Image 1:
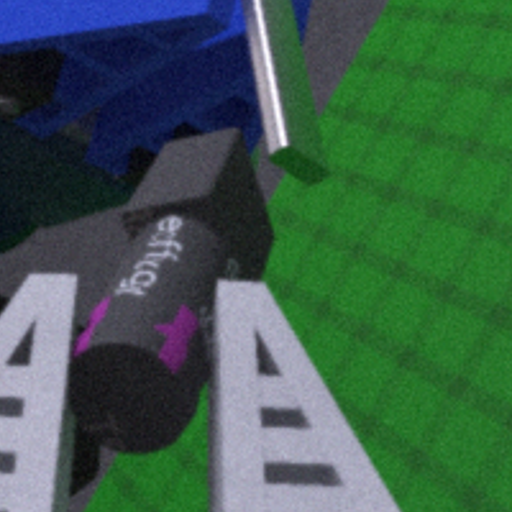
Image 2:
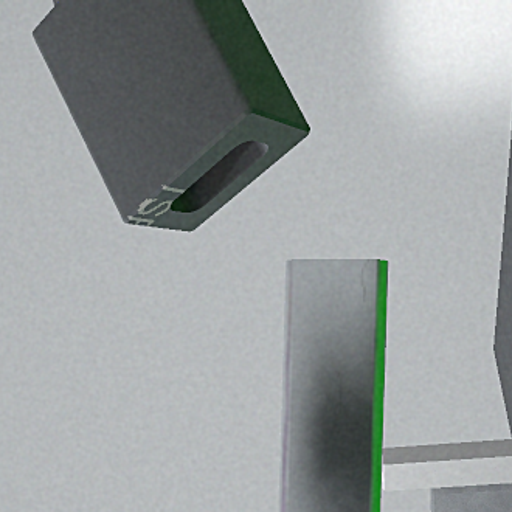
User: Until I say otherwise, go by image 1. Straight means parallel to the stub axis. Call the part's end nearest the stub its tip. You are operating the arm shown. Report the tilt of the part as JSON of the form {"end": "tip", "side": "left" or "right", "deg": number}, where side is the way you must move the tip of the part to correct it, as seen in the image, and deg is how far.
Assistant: {"end": "tip", "side": "left", "deg": 13}

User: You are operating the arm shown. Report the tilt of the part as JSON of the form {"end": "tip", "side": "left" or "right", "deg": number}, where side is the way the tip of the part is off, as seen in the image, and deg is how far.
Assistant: {"end": "tip", "side": "right", "deg": 13}

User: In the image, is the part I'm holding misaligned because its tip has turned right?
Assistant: Yes

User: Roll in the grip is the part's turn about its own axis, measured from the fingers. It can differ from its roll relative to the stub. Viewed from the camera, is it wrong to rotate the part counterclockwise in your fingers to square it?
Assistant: Yes

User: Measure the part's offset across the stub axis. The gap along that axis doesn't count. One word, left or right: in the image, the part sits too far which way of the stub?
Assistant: left

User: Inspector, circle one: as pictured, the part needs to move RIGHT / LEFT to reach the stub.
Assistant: Right

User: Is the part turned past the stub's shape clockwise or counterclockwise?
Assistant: clockwise

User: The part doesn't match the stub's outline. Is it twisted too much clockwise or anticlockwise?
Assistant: clockwise

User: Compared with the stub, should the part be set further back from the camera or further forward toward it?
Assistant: Further back

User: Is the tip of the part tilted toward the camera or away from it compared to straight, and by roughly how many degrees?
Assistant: Away from the camera, 27°
